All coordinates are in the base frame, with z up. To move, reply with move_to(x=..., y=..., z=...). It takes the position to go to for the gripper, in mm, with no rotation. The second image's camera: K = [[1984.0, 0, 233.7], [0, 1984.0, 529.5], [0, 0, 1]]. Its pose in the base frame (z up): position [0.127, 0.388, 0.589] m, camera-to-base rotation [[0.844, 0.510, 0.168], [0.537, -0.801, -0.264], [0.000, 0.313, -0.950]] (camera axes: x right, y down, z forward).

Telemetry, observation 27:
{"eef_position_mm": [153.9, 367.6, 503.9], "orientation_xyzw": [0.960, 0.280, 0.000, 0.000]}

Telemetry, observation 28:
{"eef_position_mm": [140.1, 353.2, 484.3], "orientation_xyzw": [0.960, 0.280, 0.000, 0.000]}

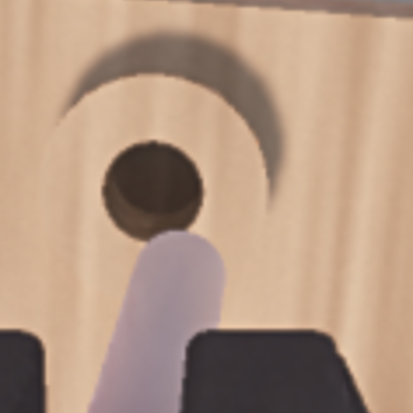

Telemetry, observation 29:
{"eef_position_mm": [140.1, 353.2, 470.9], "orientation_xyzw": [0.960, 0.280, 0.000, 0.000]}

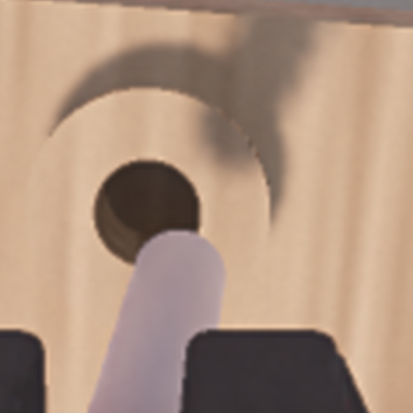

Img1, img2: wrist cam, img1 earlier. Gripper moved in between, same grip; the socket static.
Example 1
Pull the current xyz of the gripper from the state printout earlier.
[140.1, 353.2, 470.9]
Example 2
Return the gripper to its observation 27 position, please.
move_to(x=153.9, y=367.6, z=503.9)
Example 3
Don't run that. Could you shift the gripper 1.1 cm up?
move_to(x=140.1, y=353.2, z=481.9)
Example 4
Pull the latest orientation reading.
[0.960, 0.280, 0.000, 0.000]
